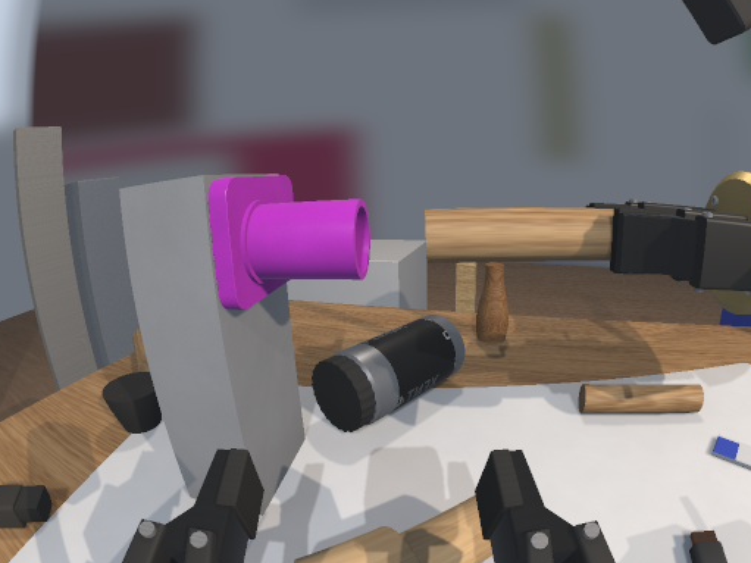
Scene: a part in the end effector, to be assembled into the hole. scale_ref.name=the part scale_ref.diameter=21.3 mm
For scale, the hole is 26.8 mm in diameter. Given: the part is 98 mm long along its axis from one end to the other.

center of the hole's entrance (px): (362, 239)
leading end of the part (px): (426, 236)
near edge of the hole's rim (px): (355, 239)
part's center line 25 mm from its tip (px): (489, 234)
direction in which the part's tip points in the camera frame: [-0.99, 0.02, 0.16]
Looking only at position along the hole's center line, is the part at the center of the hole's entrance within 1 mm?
no
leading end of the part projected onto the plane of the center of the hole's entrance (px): (362, 236)
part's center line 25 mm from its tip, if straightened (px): (489, 236)
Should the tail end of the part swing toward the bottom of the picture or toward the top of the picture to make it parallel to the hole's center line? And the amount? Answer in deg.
1.4° down
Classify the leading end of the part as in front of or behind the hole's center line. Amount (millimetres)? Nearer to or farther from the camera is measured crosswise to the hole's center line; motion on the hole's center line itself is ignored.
Can't tell exactly from this view: somewhere between 9.0 mm in front and 3.0 mm behind. I'd look again from closer, or from another side.
